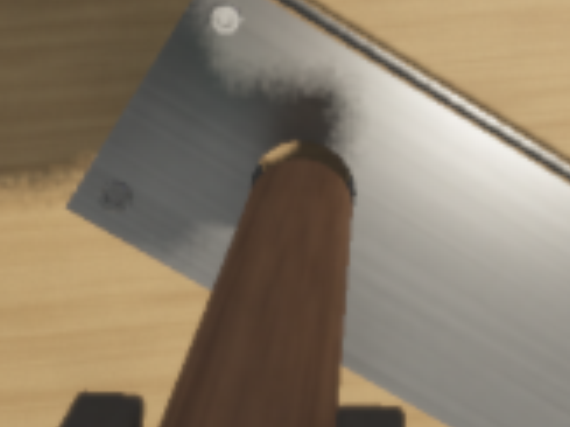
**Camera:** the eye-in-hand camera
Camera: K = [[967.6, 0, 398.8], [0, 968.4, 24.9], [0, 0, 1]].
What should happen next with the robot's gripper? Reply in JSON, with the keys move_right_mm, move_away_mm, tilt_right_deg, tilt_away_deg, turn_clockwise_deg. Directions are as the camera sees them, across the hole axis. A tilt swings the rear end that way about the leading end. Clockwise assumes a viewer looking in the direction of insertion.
{"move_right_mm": 0.0, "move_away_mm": 0.0, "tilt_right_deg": 1, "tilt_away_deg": -1, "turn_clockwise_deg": 0}
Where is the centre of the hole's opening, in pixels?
(302, 193)
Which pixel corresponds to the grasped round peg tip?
(300, 209)
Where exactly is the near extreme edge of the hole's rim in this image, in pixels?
(310, 141)
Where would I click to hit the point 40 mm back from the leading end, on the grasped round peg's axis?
(267, 351)
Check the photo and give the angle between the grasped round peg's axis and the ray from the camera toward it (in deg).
20.5 degrees
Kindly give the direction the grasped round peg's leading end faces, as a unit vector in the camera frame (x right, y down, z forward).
[-0.02, -0.16, 0.99]
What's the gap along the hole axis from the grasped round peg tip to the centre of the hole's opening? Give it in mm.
7.5 mm
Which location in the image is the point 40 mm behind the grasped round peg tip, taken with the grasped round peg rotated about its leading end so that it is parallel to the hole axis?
(279, 344)
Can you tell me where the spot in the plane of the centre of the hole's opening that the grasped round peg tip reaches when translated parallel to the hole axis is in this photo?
(302, 193)
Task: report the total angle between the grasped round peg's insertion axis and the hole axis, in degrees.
2.0 degrees
